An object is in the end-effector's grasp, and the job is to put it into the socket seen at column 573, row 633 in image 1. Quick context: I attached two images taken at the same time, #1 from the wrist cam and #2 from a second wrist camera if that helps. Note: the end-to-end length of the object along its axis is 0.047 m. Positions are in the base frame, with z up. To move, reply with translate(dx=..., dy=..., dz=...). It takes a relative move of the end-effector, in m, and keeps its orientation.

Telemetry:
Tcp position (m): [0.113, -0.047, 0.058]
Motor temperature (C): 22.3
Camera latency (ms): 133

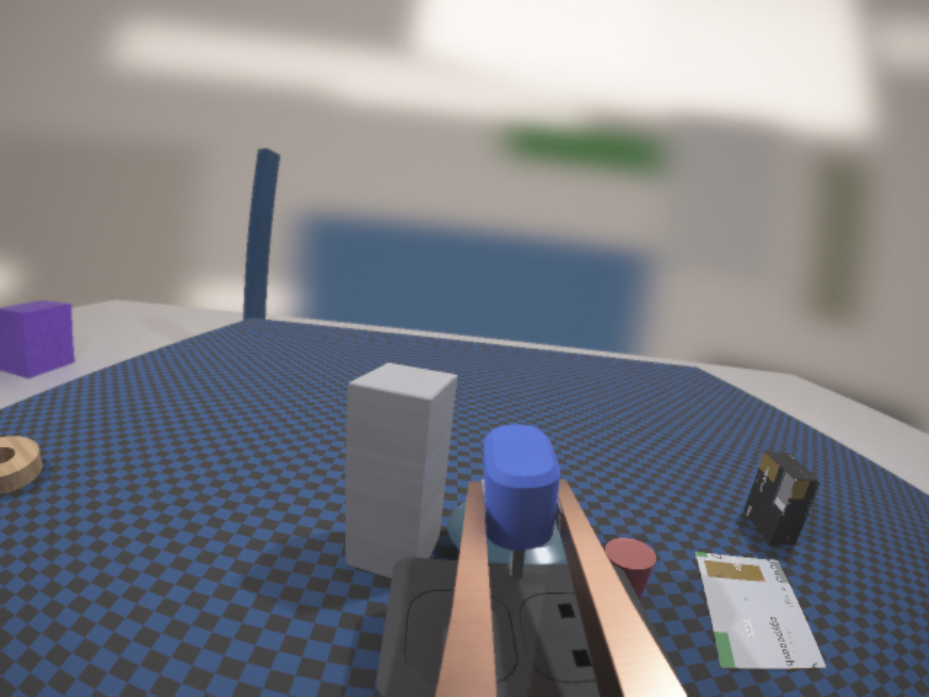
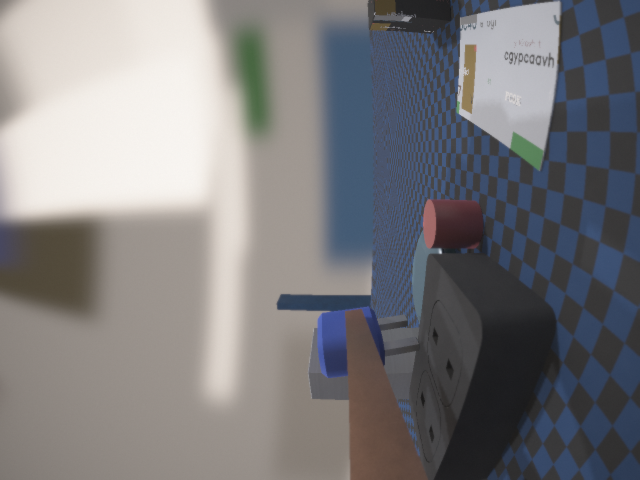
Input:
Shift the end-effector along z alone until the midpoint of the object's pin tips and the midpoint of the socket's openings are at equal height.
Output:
translate(dx=0.000, dy=0.000, dz=-0.003)
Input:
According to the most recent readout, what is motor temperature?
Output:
22.3 C
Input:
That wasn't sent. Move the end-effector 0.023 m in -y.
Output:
translate(dx=0.000, dy=-0.023, dz=0.000)
